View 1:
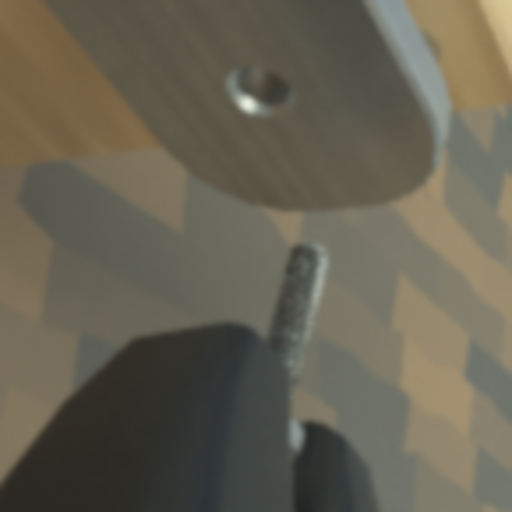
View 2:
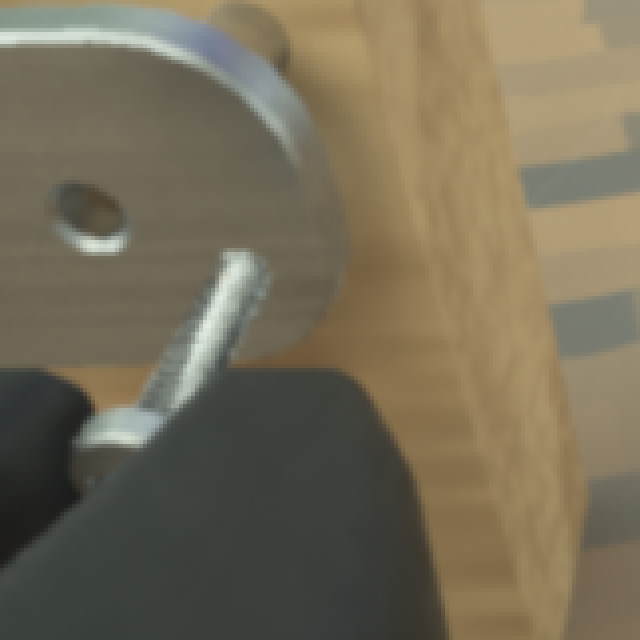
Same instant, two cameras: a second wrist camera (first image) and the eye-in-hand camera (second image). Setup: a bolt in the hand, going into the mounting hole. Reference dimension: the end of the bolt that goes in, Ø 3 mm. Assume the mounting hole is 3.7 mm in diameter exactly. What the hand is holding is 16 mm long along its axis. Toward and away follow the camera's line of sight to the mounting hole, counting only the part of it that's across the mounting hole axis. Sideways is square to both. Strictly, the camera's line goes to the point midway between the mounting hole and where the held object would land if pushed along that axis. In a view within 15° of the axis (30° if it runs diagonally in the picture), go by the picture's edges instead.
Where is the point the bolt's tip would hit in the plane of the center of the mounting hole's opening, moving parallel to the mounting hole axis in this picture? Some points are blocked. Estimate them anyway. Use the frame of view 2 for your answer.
[276, 215]

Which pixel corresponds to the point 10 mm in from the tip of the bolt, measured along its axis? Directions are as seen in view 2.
[180, 392]

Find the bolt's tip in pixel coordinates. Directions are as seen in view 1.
[310, 253]

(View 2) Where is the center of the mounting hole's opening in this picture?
[88, 218]

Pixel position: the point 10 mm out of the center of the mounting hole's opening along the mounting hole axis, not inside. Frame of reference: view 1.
[224, 212]

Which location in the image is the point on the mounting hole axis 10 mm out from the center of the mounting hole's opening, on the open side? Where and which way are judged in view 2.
[10, 325]

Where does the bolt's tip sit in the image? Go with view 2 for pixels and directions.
[245, 272]

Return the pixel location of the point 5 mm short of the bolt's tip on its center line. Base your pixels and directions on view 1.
[295, 310]

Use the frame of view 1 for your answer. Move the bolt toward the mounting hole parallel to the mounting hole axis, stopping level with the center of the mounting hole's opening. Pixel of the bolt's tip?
[326, 192]

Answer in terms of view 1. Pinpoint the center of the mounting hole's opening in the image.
[260, 92]
